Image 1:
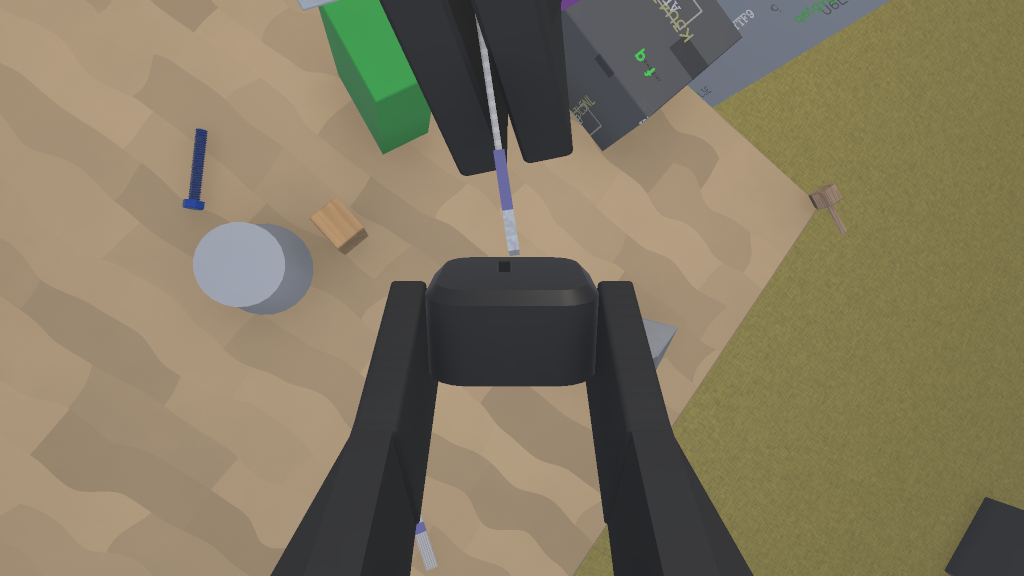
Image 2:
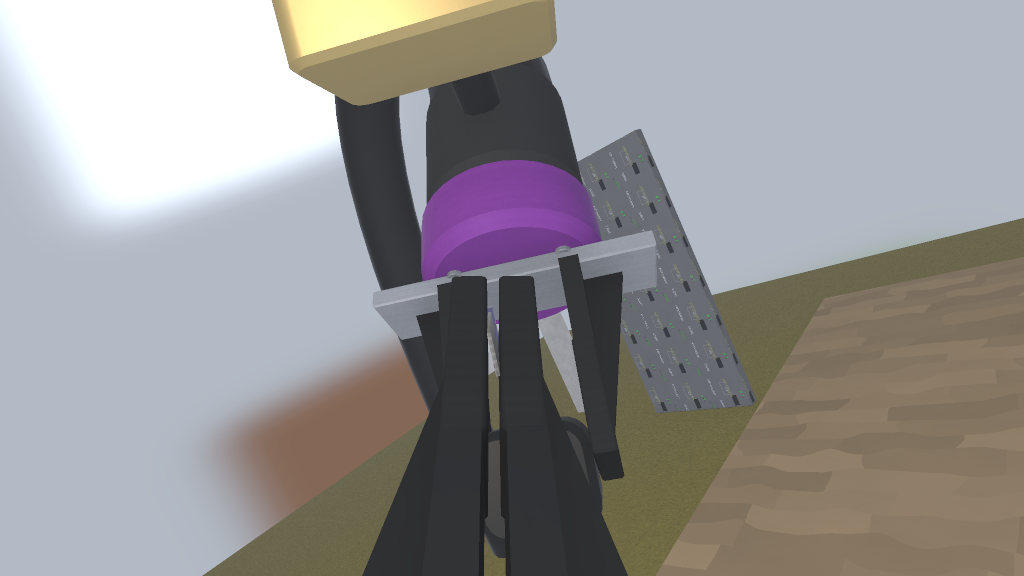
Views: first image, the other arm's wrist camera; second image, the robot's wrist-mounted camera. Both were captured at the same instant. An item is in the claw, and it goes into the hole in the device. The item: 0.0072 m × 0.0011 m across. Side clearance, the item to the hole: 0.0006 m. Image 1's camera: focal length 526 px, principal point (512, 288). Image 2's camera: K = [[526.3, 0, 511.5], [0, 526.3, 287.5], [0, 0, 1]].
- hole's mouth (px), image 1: (504, 265)
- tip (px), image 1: (514, 253)
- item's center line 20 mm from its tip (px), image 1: (486, 65)
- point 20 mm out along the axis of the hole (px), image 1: (503, 155)
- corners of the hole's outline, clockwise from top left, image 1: (498, 259), (510, 259), (510, 271), (497, 271)
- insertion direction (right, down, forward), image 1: [0.00, 0.95, 0.30]
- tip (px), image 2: (493, 321)
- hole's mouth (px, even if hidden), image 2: (543, 502)
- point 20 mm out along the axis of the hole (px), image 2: (531, 526)
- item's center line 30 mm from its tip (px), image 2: (493, 350)
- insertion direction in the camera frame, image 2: [0.17, 0.17, 0.97]
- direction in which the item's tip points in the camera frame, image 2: [-0.04, -0.10, 0.99]
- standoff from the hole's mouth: 12.4 mm
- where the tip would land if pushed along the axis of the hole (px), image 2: (503, 326)
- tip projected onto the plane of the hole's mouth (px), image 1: (514, 360)
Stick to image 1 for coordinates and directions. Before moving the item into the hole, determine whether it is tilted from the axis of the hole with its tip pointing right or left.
right
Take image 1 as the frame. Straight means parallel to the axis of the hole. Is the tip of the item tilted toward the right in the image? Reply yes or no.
yes
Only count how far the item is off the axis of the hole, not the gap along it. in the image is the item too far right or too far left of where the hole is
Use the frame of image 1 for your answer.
too far right
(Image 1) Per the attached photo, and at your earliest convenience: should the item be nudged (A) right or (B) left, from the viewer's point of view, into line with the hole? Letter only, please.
B
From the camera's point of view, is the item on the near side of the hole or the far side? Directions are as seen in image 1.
The near side.
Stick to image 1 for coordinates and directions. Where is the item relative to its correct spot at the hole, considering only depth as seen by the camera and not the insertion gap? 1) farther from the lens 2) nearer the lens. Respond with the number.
2
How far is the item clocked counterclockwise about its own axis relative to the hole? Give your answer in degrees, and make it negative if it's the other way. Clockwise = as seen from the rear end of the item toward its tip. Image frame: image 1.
+0.1
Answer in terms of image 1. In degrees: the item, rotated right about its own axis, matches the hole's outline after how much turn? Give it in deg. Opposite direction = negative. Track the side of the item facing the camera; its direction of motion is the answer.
-0.1
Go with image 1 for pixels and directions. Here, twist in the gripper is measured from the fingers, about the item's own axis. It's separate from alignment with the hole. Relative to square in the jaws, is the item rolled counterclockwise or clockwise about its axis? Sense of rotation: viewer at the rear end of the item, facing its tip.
counterclockwise
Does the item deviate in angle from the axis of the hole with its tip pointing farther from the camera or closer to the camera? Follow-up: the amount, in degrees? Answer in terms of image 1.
closer, 18.0°
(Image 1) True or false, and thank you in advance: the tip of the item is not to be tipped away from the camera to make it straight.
False
